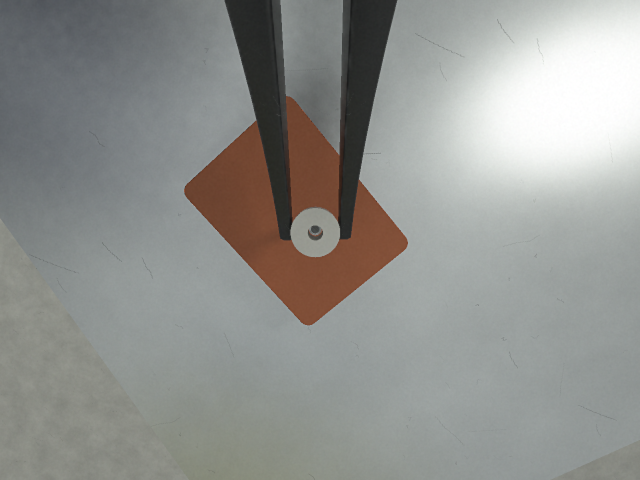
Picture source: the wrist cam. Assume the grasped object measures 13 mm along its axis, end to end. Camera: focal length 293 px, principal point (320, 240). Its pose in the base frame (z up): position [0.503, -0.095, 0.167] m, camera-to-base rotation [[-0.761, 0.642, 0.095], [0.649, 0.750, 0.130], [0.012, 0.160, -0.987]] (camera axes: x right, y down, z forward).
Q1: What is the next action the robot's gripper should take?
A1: It's lined up and straight, so guide it straight on.
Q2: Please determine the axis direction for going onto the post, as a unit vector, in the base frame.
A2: [0.00, 0.00, -1.00]
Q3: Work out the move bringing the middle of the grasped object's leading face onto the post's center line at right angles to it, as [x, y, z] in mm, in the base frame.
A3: [0.0, -0.1, 0.0]
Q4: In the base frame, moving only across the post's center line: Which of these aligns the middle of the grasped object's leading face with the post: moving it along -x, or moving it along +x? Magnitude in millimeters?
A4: 0.0 mm
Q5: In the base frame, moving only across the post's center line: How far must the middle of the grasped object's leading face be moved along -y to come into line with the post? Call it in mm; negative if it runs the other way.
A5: 0.1
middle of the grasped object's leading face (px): (315, 229)
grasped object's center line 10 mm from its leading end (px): (315, 232)
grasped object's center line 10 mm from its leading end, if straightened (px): (315, 232)
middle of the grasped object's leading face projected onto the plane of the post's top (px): (315, 229)
